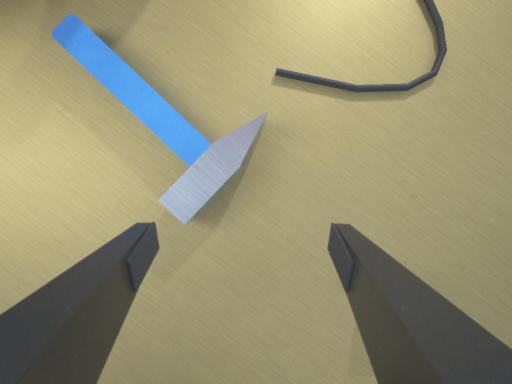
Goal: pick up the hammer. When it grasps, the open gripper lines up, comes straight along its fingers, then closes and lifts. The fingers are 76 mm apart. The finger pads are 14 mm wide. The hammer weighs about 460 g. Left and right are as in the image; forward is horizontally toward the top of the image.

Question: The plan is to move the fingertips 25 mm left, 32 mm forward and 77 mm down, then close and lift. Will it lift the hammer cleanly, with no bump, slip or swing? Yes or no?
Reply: No

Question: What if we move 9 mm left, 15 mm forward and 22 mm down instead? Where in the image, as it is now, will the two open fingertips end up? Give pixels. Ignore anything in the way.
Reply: [156, 200] and [300, 201]

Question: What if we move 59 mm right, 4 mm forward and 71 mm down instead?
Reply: [276, 214] and [383, 215]

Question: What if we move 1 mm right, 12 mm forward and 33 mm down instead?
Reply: [179, 205] and [313, 206]

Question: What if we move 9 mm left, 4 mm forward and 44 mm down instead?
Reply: [167, 218] and [292, 219]

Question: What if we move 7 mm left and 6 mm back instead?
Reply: [142, 249] and [314, 250]

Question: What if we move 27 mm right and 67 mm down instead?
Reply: [231, 220] and [340, 221]

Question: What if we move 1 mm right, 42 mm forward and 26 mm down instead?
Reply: [176, 150] and [316, 151]

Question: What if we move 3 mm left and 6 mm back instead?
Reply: [150, 248] and [322, 248]
